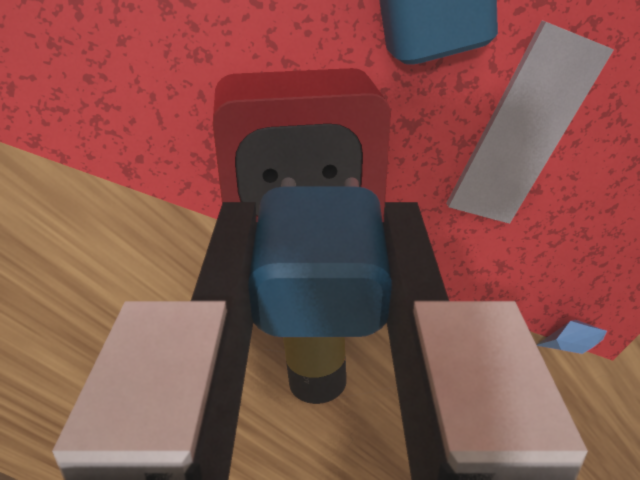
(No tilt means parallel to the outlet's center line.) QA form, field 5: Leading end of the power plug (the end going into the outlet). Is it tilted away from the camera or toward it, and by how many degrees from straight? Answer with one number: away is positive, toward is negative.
-4°
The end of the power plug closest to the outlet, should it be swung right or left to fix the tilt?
It should be swung left.
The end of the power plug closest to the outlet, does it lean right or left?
It leans right.
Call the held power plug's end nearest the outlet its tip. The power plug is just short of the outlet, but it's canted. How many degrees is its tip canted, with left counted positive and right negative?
-9°
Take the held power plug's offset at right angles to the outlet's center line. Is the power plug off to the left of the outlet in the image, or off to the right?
It's off to the right.
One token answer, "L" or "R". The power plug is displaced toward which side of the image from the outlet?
R
